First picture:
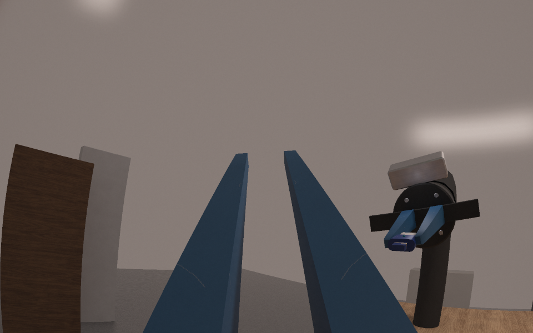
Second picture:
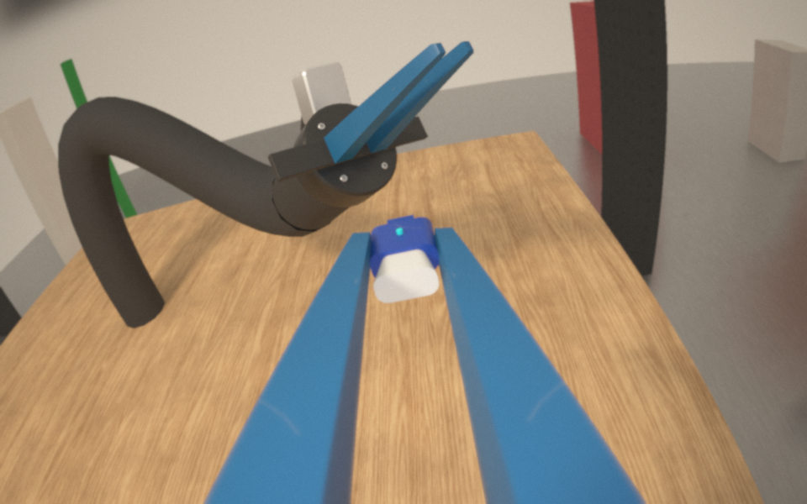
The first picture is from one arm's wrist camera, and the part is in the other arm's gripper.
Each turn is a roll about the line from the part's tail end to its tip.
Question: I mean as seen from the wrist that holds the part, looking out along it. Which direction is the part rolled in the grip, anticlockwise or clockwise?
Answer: anticlockwise
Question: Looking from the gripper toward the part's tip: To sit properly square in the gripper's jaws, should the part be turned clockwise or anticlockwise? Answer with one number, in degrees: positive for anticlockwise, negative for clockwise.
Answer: -9
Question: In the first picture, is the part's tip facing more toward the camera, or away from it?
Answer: toward
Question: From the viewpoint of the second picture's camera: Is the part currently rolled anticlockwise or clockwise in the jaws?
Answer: anticlockwise
